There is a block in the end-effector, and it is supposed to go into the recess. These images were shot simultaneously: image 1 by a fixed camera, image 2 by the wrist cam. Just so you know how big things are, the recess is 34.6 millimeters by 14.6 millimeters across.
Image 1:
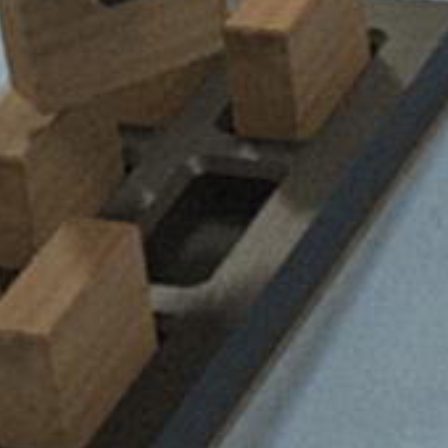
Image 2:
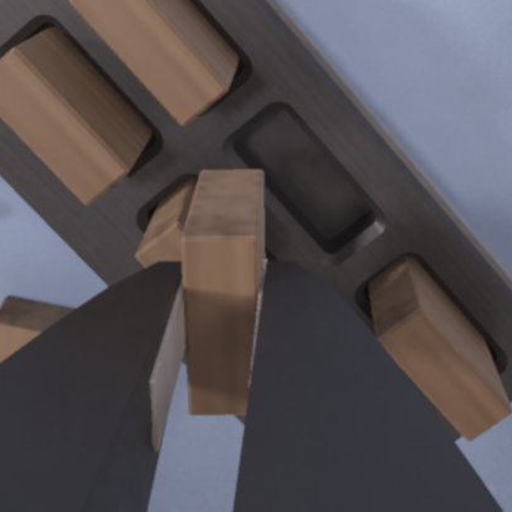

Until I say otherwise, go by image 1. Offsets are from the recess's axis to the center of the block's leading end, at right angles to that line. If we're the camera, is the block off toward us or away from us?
away from us
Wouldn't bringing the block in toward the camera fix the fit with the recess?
Yes
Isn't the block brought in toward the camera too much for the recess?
No
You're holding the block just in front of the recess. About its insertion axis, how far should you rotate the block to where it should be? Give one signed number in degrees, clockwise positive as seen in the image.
-39.8°
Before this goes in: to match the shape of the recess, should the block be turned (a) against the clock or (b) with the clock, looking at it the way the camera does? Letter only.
a
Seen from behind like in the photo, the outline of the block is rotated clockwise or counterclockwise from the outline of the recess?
clockwise
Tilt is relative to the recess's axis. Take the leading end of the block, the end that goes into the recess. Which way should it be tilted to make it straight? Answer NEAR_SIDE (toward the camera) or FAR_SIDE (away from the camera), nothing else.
NEAR_SIDE
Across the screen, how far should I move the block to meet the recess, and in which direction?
8.3 mm to the right
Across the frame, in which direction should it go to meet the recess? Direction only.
right
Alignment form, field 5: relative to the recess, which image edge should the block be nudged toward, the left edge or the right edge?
Right edge
